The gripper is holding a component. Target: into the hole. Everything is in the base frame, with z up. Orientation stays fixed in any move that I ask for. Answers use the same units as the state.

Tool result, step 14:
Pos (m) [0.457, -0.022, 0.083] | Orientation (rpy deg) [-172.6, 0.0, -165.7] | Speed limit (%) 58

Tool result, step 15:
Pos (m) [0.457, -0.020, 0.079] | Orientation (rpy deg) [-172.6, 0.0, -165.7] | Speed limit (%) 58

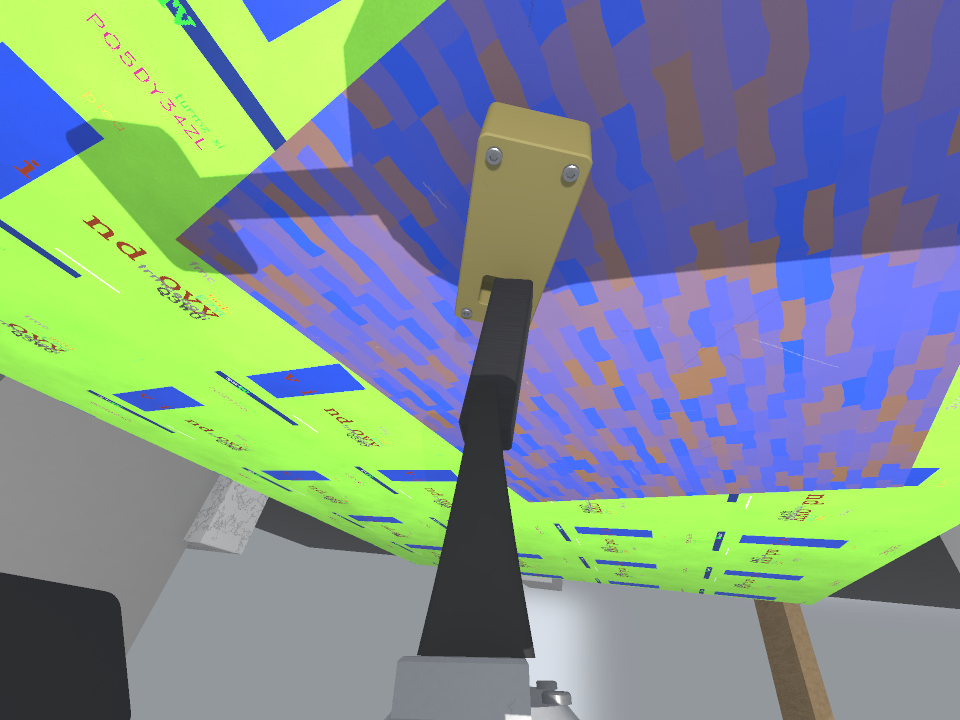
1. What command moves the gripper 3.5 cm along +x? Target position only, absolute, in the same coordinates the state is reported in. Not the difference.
[0.492, -0.020, 0.079]
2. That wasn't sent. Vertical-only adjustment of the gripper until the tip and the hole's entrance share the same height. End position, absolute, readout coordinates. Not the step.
[0.457, -0.020, 0.075]
